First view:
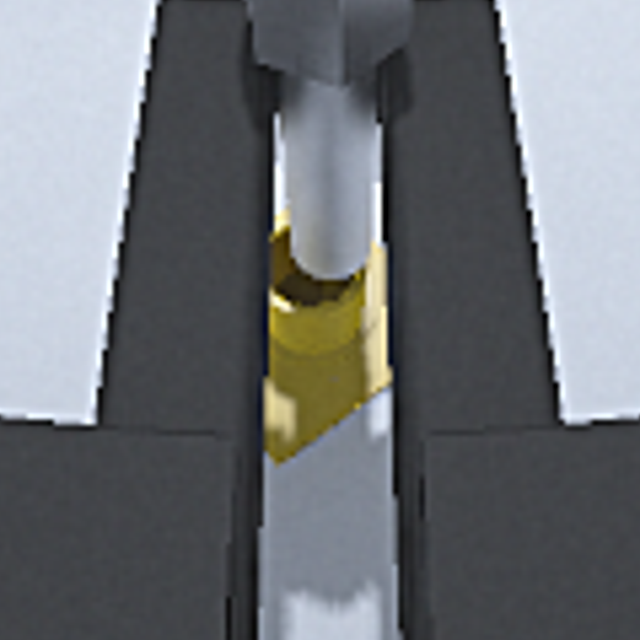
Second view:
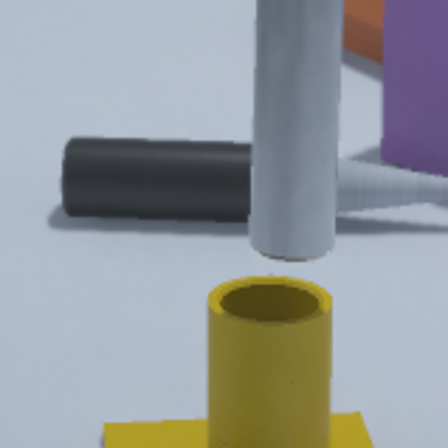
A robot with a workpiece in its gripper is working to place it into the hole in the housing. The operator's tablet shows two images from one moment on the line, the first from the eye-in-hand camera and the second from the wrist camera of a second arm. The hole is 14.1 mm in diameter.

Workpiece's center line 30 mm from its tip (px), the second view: (298, 40)

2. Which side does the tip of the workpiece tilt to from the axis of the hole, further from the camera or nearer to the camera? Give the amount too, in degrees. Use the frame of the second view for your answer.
Nearer, 3°

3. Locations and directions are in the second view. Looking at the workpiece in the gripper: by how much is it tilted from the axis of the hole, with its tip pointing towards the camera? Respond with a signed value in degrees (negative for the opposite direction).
3
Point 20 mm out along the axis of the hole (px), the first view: (307, 220)
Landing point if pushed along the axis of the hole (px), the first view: (331, 262)
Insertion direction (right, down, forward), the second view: [0.00, 0.97, 0.24]

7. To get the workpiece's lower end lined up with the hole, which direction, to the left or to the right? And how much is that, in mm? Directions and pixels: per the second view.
Left, 3.0 mm

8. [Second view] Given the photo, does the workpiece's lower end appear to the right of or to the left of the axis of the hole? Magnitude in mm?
Right, 3.0 mm

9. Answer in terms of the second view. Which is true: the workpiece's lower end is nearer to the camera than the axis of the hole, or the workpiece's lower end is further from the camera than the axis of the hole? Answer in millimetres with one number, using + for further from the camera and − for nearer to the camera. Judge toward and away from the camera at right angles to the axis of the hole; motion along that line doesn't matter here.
-1.6

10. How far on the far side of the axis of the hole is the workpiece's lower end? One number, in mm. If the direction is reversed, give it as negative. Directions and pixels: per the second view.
-1.6

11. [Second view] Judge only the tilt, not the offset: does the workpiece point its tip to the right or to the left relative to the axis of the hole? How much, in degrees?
Left, 1°
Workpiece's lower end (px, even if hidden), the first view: (331, 246)
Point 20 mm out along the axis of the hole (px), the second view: (271, 165)
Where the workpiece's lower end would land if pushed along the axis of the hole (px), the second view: (291, 304)
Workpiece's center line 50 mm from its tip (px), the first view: (327, 89)
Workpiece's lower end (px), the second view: (291, 249)
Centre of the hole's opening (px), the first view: (309, 263)
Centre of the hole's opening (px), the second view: (270, 299)
